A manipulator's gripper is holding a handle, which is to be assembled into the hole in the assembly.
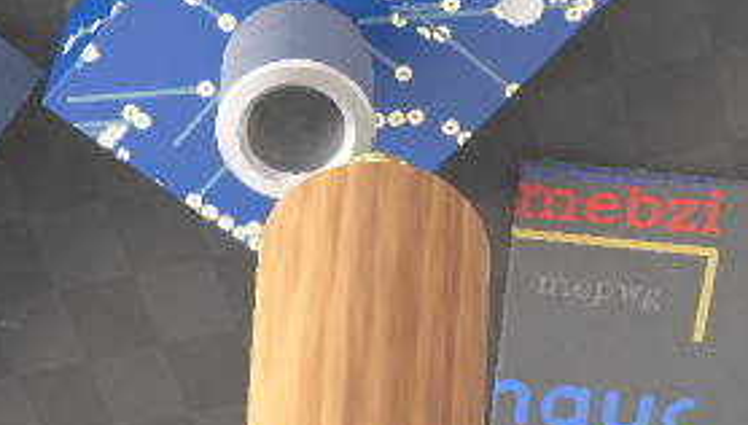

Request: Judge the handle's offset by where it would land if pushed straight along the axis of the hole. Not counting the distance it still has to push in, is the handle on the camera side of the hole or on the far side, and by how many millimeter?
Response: On the far side, 5.0 mm.
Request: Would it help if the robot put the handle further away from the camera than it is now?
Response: No
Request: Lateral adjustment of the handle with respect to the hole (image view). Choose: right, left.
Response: Left
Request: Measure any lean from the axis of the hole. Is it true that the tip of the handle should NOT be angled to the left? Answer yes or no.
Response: no
